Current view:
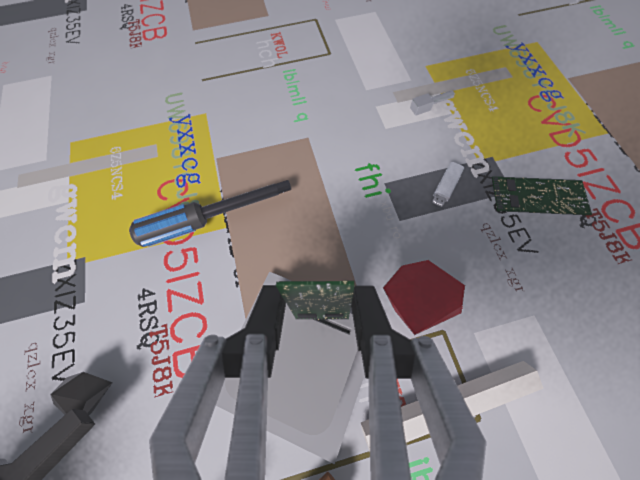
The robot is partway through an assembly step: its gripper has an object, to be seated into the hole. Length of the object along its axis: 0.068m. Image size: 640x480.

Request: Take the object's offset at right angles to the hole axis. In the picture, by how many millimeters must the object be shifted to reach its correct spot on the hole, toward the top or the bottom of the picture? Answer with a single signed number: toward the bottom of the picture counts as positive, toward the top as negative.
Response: +1.0 mm
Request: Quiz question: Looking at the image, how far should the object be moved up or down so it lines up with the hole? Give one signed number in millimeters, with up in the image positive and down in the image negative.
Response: -1.0 mm
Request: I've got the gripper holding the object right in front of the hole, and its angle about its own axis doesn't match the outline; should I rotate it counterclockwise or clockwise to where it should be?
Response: Rotate it 22° clockwise.
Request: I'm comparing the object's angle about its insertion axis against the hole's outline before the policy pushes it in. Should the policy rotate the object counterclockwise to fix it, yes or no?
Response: No.
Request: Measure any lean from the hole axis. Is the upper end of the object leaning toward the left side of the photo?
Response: Yes
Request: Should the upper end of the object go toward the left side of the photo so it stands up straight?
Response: No
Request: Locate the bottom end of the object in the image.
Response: (322, 317)
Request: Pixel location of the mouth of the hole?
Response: (325, 320)
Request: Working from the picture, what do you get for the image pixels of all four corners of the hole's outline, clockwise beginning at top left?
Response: (301, 308), (351, 329), (349, 333), (299, 312)
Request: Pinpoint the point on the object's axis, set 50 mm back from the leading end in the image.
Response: (317, 294)
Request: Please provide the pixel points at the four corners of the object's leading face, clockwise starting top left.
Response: (295, 316), (348, 316), (348, 319), (295, 319)
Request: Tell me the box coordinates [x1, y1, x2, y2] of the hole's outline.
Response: [299, 308, 351, 333]
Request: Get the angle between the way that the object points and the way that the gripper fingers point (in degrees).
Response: 47 degrees
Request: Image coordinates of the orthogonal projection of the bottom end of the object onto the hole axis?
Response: (325, 319)
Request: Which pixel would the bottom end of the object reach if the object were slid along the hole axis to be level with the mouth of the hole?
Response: (322, 319)
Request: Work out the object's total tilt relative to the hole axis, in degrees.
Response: 2 degrees
